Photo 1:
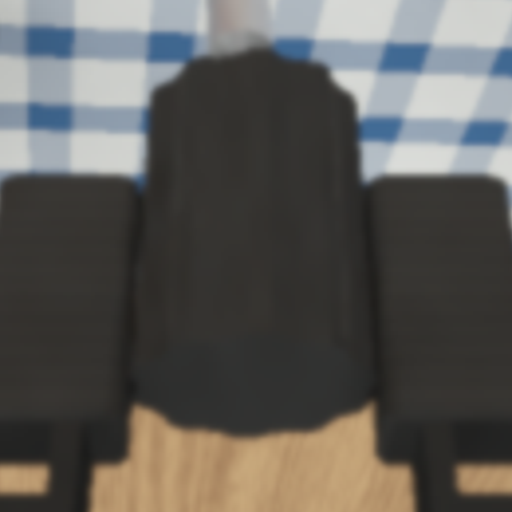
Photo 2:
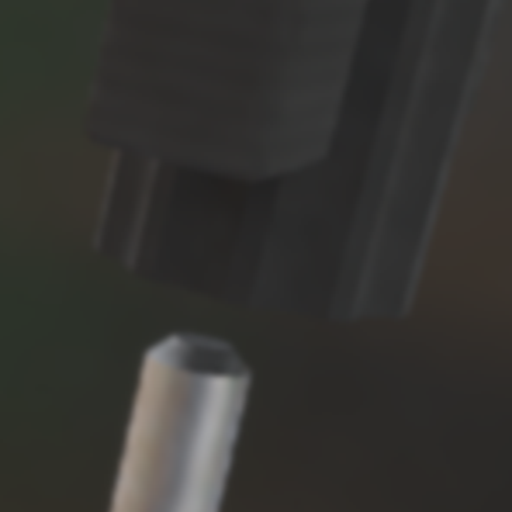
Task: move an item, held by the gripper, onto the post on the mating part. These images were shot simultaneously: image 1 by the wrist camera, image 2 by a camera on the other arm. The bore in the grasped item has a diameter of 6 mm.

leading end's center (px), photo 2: (251, 271)
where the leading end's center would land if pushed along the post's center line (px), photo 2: (233, 347)
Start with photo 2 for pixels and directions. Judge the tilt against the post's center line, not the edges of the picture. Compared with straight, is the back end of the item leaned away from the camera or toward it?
Toward the camera
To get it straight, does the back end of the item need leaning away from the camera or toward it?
Away from the camera
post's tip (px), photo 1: (241, 63)
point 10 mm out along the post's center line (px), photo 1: (247, 161)
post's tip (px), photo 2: (203, 341)
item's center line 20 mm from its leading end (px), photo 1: (252, 343)
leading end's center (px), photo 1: (252, 115)
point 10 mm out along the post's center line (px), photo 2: (244, 164)
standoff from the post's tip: 4 mm
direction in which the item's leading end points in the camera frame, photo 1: [0.00, -0.75, 0.66]
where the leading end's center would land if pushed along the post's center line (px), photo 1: (249, 75)
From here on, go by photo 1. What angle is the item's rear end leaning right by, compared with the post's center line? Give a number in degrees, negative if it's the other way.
-3
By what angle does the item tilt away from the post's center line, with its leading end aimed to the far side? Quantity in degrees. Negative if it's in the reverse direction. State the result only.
-2
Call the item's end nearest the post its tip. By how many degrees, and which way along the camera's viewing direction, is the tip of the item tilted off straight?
2° toward the camera
